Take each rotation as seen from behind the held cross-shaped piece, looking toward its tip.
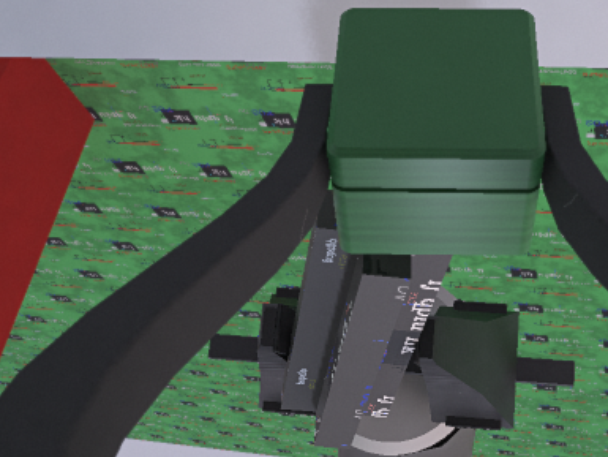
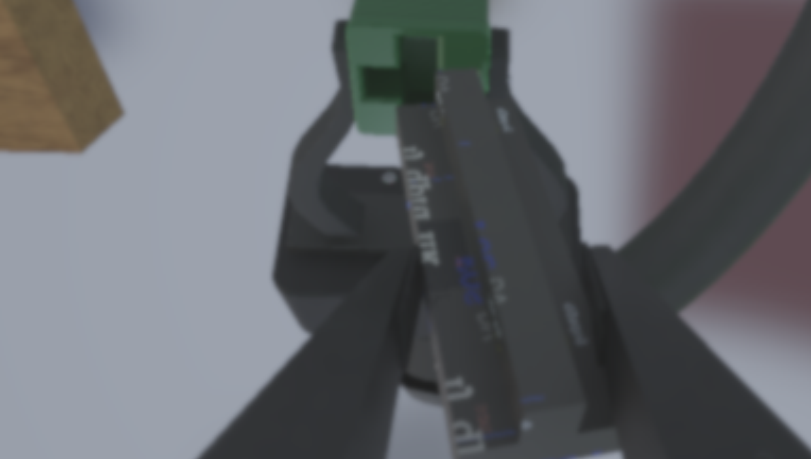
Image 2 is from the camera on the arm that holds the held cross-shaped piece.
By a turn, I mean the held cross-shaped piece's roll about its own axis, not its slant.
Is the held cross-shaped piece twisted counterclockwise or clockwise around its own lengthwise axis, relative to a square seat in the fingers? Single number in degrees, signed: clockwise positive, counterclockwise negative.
5
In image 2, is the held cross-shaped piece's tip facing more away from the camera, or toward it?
Away
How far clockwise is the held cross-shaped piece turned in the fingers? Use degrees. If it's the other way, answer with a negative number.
5
